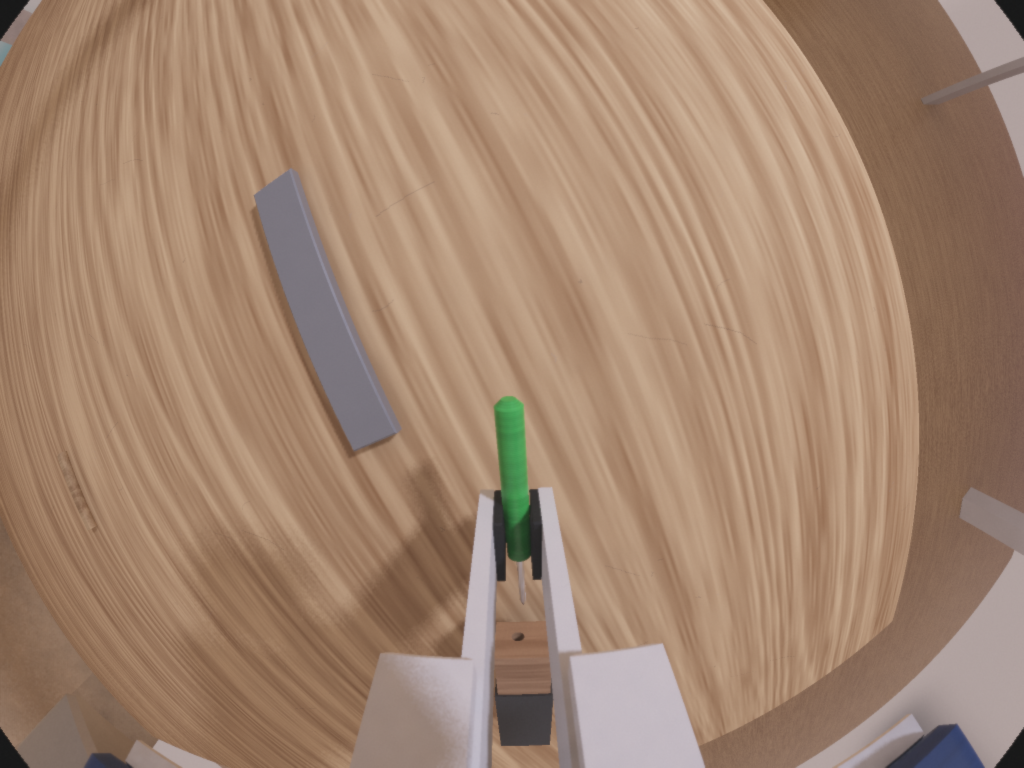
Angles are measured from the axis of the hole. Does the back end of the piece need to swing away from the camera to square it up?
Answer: Yes
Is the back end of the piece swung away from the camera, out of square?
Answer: No
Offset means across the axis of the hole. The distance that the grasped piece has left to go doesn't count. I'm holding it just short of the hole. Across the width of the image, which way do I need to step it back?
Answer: To the left.
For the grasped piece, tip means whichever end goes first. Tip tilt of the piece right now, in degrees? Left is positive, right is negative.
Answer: -2°
